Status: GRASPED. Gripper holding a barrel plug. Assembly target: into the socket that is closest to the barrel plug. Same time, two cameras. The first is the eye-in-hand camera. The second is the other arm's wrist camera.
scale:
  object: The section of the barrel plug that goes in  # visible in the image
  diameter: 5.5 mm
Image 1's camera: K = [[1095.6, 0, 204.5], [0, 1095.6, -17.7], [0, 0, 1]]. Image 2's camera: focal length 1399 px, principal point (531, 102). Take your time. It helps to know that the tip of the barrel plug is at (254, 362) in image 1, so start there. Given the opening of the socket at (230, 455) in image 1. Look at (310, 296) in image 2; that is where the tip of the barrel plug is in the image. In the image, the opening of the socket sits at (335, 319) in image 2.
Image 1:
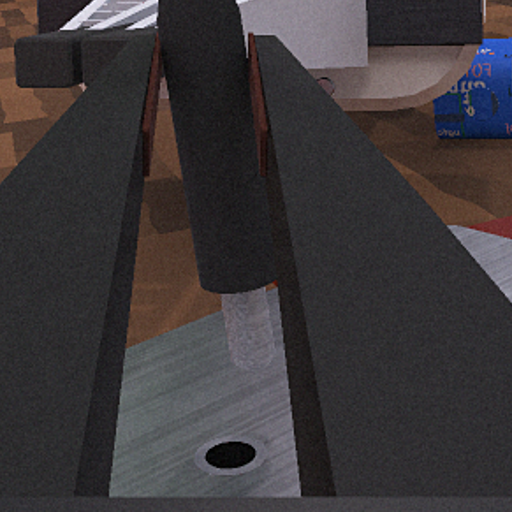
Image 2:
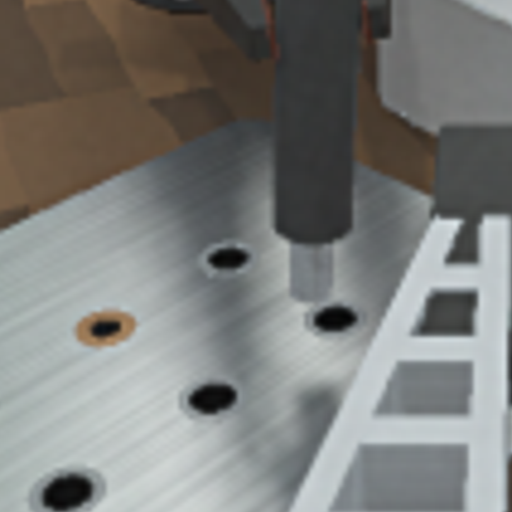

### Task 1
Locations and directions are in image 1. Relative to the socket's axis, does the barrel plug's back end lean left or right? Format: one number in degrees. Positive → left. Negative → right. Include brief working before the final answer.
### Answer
Leading end at (254, 362)
30 mm back along its center line: (215, 124)
If it were straight, that would be at (229, 121)
The difference has a component of 14.2 px left
At about 8.42 px/mm, that's 14.2 / 8.42 = 1.7 mm
Its back end leans asin(1.7 / 30) = 3° that way, so its leading end points right
Answer: 3
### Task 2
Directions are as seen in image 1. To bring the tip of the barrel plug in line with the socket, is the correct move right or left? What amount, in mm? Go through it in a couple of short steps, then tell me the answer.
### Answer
Leading end at (254, 362), socket at (230, 455)
Gap along the axis ≈ 8.3 mm
Pushed straight in, it lands at (260, 427)
Its miss has a component of 32.9 px right
Scale that way ≈ 8.34 px/mm
Offset = 32.9 / 8.34 = 3.9 mm
Answer: 3.9 mm left
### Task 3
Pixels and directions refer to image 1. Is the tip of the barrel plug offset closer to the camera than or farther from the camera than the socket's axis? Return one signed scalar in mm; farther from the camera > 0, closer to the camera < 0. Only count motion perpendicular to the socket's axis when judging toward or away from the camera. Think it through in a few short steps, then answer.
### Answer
Image 1: leading end at (254, 362), socket at (230, 455)
Image 2: leading end at (310, 296), socket at (335, 319)
Let g be the gap along the axis, d the offset away from image 1's camera, and s the offset to the right in image 1
s ≈ 3.9 mm
In image 1 it looks 10.0 mm out along the axis: 0.87 g + 0.49 d - 0.01 s = 10.0
In image 2 it looks 3.0 mm out along the axis: 0.8 g - 0.59 d - 0.08 s = 3.0
Solving: g = 8.3 mm, d = 5.7 mm
Answer: 5.7
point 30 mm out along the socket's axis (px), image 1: (204, 207)
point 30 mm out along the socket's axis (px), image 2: (329, 125)
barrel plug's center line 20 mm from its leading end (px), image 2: (314, 161)
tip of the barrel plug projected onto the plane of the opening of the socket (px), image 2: (312, 348)
